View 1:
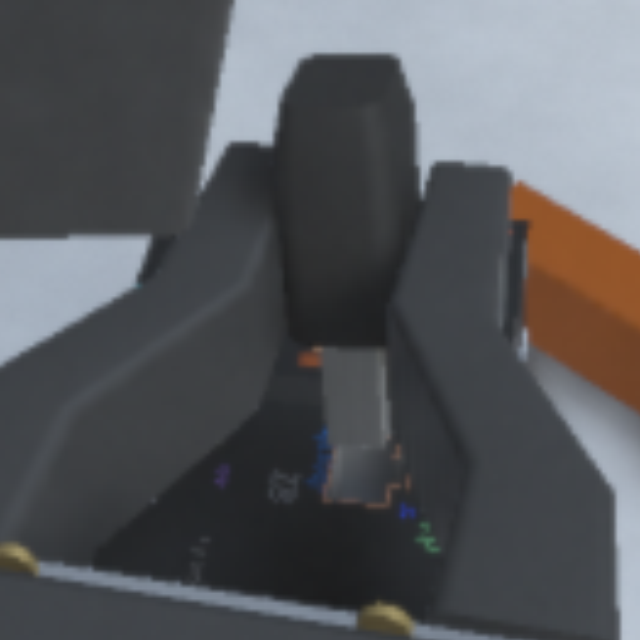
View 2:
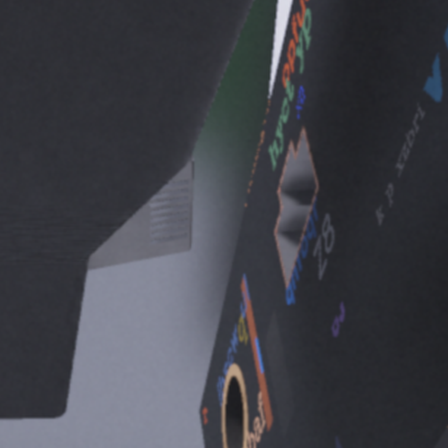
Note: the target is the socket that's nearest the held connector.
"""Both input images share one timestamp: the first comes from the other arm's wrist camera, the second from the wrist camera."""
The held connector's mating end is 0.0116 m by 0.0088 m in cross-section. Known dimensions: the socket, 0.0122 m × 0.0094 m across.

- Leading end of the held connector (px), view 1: (366, 421)
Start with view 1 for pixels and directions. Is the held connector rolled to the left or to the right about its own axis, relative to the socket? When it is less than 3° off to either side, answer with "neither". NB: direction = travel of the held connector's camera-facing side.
Left
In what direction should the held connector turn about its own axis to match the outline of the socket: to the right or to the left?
Right
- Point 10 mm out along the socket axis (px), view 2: (190, 216)
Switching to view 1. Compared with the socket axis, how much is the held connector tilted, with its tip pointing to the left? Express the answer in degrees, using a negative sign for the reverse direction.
-3
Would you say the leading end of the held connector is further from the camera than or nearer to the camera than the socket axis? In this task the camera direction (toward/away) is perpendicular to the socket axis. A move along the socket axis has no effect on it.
Nearer
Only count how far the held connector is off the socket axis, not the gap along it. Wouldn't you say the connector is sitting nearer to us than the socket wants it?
Yes
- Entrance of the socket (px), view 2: (295, 211)
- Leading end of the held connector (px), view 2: (186, 181)
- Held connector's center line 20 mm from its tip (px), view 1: (355, 276)
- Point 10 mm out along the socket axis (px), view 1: (361, 406)
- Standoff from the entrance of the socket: 10.7 mm
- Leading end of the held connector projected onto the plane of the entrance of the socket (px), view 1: (366, 487)
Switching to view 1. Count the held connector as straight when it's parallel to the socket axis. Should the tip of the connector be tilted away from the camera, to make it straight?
Yes
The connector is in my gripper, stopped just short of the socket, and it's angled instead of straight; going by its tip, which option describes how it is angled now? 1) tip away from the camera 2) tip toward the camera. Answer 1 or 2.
2
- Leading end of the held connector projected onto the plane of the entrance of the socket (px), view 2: (301, 174)
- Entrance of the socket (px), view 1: (362, 468)
